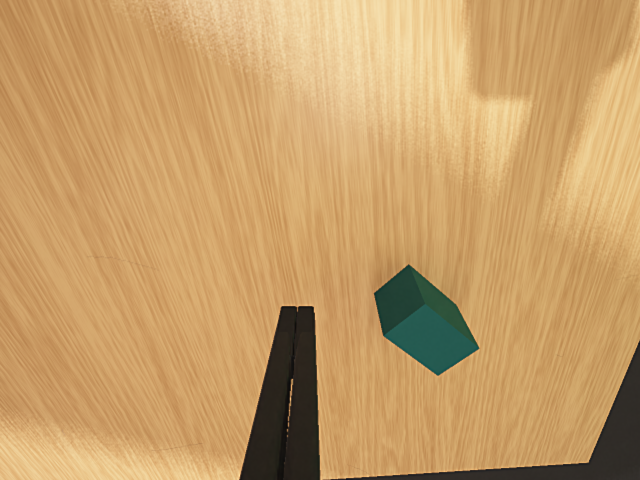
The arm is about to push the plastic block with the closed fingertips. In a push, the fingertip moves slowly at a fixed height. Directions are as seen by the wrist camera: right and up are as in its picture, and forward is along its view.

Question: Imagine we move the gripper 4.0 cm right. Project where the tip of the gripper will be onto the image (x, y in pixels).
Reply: [389, 317]

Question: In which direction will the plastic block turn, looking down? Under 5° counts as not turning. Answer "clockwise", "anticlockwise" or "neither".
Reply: clockwise

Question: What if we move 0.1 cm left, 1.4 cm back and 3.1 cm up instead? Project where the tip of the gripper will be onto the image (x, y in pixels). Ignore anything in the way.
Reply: [293, 245]
